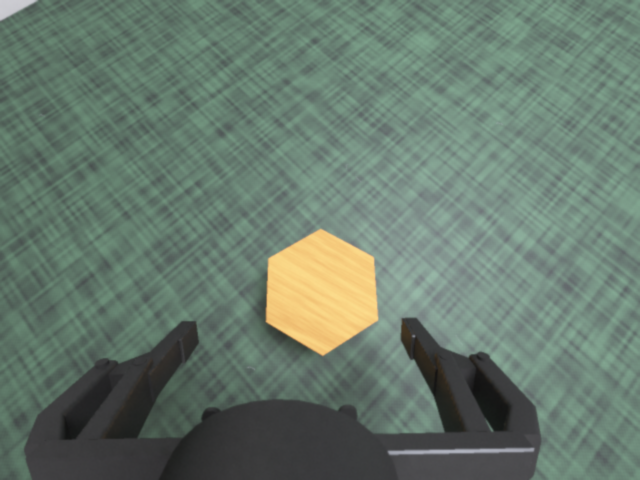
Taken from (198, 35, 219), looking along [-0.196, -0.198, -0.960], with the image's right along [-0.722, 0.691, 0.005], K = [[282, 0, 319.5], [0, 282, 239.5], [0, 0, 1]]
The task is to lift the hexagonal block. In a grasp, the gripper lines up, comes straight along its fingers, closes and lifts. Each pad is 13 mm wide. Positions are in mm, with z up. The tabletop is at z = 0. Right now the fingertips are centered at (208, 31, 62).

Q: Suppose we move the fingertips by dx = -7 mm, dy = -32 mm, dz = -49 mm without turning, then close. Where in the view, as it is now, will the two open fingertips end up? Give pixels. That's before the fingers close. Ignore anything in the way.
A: (206, 289) and (354, 287)

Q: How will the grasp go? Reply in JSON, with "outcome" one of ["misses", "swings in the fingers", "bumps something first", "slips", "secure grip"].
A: {"outcome": "bumps something first"}

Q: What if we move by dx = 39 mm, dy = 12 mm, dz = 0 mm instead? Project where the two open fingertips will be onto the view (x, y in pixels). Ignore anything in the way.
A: (149, 408) and (366, 404)

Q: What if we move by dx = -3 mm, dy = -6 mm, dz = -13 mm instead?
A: (204, 318) and (390, 315)
